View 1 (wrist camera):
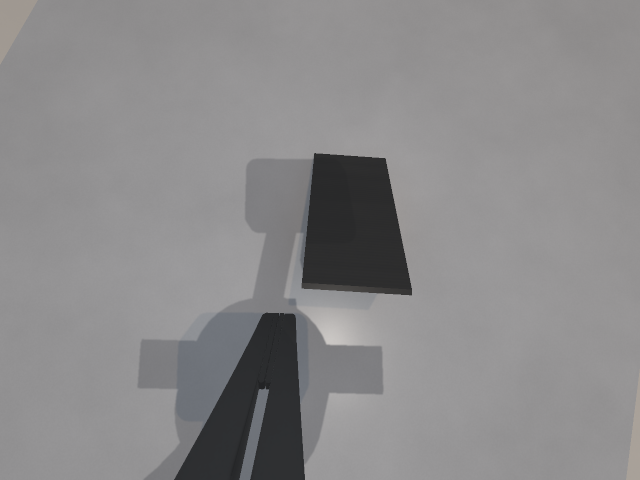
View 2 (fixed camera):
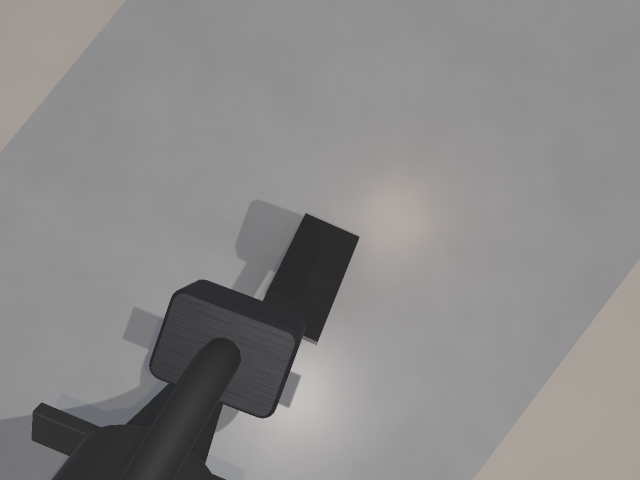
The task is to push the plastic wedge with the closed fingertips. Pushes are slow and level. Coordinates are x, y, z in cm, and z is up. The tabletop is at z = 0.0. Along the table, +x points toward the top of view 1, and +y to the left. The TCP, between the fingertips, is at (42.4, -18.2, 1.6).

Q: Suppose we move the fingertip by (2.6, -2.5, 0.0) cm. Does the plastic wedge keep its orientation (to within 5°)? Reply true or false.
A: true
